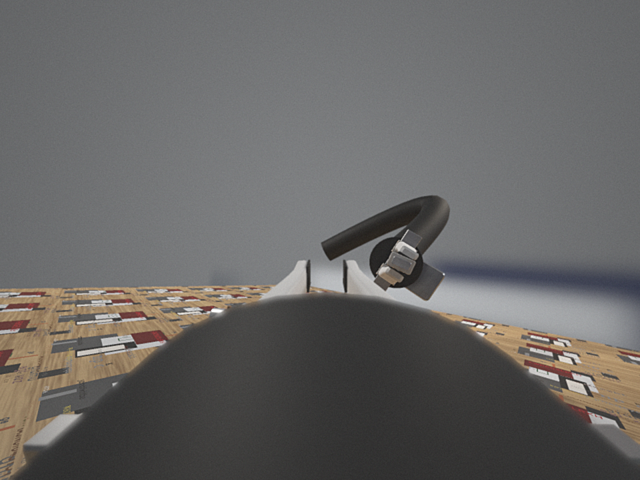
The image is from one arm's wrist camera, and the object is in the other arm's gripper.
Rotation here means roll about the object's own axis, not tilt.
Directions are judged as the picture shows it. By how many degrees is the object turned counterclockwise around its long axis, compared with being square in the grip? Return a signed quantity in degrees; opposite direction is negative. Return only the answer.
8.4
